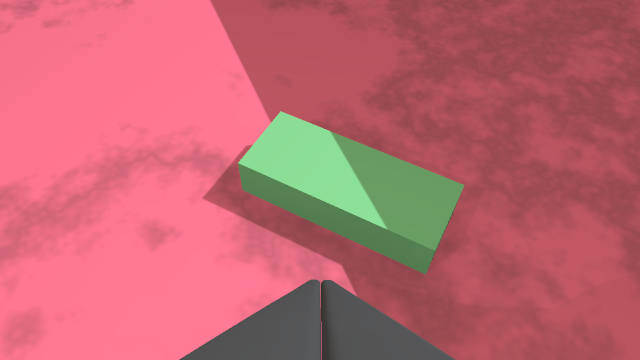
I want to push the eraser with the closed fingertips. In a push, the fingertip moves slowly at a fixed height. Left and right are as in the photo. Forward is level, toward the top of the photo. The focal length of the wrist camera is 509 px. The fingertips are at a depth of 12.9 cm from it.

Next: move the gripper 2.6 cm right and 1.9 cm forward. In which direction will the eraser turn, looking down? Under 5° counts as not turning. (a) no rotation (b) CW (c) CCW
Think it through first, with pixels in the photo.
The push goes from [320, 288] to [415, 225].
In the photo, it goes mostly right.
The center of mass is at [348, 187].
The push's line passes below the center of mass.
Pushing right, below the center of mass, turns it counterclockwise.
Answer: c
